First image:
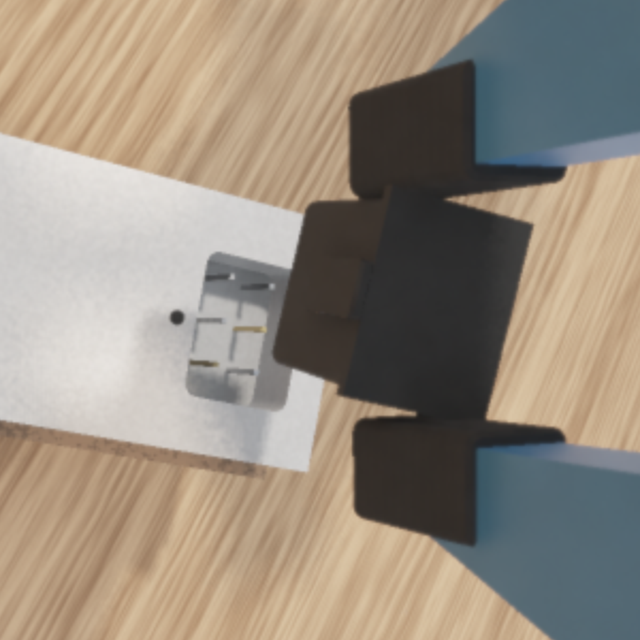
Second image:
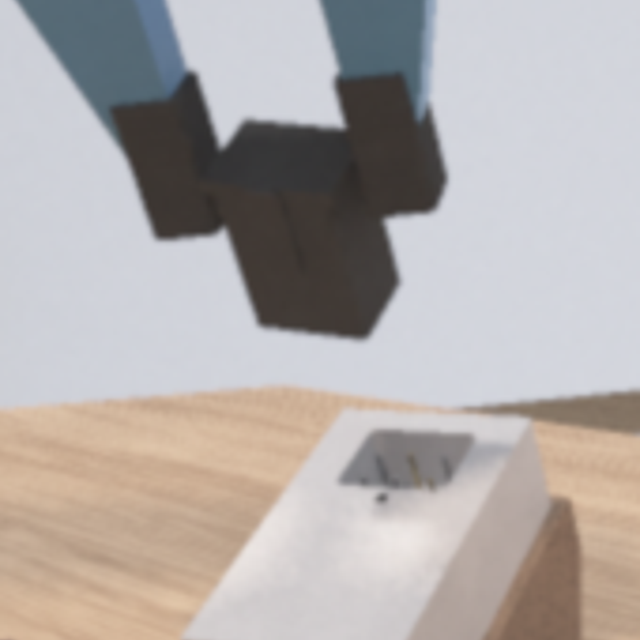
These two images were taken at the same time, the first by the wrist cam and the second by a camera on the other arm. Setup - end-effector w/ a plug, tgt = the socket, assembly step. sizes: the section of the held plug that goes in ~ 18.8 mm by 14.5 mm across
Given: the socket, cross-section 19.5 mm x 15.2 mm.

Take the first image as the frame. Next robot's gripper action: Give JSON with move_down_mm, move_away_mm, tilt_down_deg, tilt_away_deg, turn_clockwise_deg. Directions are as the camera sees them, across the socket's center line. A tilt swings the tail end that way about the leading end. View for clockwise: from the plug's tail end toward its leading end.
{"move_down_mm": 4.6, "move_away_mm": 1.5, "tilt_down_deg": -4, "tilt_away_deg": 10, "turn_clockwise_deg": -1}

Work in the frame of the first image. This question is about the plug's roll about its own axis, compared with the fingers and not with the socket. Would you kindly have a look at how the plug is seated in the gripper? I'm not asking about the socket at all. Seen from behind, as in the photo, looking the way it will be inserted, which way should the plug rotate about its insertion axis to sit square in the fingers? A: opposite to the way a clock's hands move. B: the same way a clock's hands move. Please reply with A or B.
A

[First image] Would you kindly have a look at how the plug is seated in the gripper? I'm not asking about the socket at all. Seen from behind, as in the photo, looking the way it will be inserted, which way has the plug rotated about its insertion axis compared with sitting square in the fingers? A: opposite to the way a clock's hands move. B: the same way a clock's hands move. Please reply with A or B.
B

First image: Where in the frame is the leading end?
(347, 295)

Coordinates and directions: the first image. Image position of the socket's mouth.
(247, 333)

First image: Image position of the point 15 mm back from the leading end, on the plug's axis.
(391, 302)

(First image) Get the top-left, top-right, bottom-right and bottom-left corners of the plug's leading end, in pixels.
(306, 198), (423, 229), (385, 388), (268, 362)

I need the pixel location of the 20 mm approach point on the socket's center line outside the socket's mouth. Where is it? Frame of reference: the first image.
(314, 334)

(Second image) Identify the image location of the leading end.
(330, 303)

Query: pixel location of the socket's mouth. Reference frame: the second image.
(407, 459)

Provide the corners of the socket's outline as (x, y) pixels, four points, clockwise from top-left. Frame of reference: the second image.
(371, 428), (479, 433), (444, 491), (333, 484)

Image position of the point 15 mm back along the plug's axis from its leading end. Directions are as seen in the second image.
(307, 228)

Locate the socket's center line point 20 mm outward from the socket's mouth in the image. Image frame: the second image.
(378, 357)

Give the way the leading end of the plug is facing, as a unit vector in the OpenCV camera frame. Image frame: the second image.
[0.10, 0.74, 0.66]

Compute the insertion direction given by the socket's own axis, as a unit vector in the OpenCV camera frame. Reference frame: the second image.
[0.15, 0.84, 0.52]

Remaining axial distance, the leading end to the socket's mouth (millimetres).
31.3 mm

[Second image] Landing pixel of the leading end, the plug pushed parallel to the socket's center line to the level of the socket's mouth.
(378, 466)

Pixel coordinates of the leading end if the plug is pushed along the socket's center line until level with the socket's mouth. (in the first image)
(237, 298)
